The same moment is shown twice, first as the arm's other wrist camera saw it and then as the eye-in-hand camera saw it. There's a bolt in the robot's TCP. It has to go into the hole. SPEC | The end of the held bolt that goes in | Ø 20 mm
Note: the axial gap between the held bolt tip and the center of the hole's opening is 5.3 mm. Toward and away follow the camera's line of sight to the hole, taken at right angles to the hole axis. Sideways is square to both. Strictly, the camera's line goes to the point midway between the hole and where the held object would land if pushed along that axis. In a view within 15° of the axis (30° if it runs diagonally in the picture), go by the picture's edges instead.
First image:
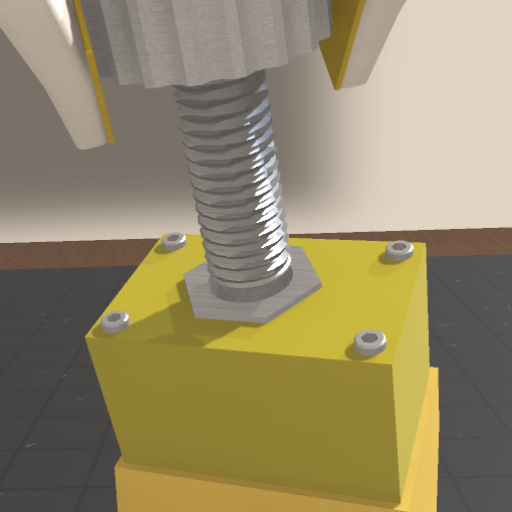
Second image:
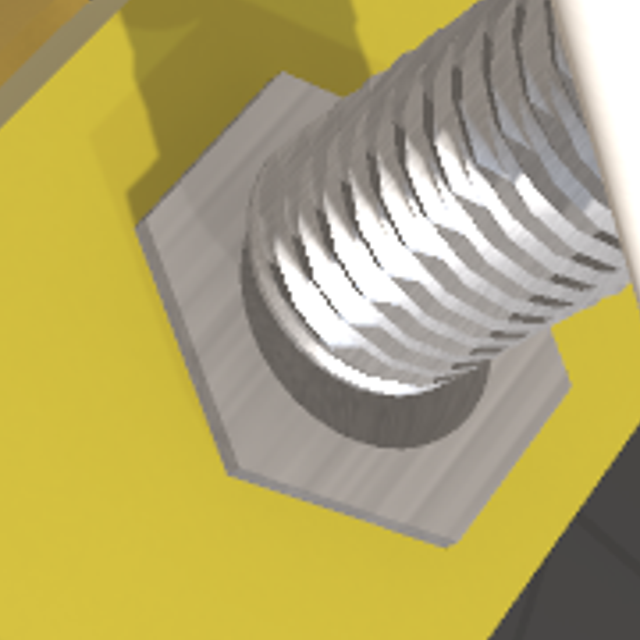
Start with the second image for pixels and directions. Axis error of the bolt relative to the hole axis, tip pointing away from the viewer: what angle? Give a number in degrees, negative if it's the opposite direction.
0
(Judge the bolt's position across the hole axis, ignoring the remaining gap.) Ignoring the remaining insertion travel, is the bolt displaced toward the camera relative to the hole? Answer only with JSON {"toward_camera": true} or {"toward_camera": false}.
{"toward_camera": true}
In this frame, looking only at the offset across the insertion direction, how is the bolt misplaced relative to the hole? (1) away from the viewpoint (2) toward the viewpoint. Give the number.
2
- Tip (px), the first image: [250, 267]
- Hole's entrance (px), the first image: [250, 277]
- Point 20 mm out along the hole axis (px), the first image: [237, 204]
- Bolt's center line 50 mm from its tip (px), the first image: [214, 56]
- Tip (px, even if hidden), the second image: [365, 264]
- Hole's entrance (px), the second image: [370, 307]
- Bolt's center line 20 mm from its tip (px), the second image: [536, 157]
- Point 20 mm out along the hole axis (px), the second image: [536, 207]
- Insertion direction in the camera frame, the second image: [-0.67, 0.21, 0.71]
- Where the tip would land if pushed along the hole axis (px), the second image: [324, 289]
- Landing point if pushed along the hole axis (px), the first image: [253, 285]
